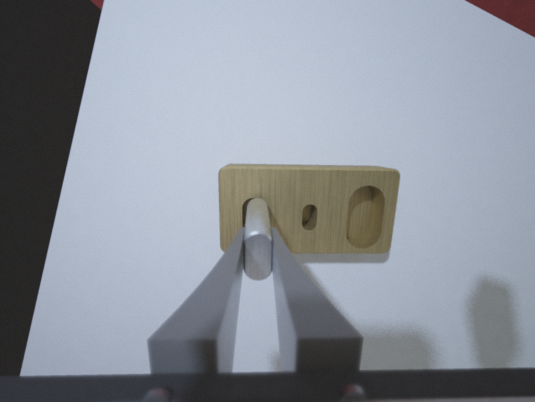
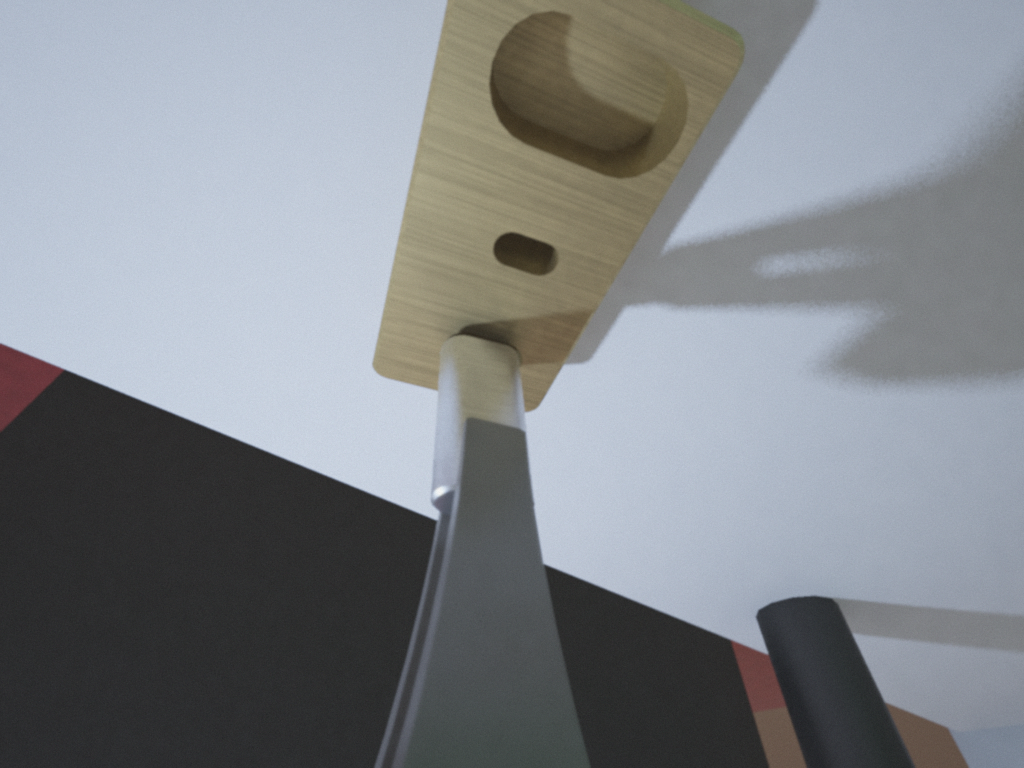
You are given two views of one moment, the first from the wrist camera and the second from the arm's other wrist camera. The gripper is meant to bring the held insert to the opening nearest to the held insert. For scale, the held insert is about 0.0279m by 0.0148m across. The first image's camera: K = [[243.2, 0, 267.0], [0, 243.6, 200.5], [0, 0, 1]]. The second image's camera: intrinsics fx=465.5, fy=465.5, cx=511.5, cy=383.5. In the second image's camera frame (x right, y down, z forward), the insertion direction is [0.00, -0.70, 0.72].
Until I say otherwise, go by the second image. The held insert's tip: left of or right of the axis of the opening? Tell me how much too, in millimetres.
left, 1.1 mm
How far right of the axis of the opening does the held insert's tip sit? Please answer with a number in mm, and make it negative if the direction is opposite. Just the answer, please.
-1.1
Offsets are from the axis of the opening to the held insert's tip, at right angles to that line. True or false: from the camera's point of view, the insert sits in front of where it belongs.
True
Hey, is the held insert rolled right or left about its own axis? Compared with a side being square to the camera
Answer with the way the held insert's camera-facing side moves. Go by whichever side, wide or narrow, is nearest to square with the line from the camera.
right
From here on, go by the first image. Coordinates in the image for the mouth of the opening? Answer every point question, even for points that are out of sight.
(253, 217)
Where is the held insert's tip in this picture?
(257, 216)
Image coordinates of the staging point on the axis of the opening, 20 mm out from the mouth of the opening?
(252, 225)
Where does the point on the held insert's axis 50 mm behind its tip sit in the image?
(258, 248)
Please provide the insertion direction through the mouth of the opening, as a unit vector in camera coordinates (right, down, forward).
[-0.03, -0.22, 0.97]
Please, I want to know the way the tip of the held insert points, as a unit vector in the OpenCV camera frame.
[-0.05, -0.28, 0.96]
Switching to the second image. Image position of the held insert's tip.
(480, 354)
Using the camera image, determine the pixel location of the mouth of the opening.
(483, 355)
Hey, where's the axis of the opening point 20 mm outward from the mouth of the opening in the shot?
(480, 394)
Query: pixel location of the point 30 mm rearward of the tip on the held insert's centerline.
(481, 418)
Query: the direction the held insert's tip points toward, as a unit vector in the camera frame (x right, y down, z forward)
[-0.06, -0.70, 0.71]
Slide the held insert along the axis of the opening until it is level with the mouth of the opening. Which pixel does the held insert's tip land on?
(480, 347)
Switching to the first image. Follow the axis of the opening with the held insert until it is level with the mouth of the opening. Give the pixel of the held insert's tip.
(257, 214)
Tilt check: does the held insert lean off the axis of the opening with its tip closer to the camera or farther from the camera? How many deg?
closer, 4°
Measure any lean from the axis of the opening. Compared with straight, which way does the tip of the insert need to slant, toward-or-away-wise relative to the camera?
Away from the camera
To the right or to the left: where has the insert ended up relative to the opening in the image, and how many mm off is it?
To the right, 3.1 mm
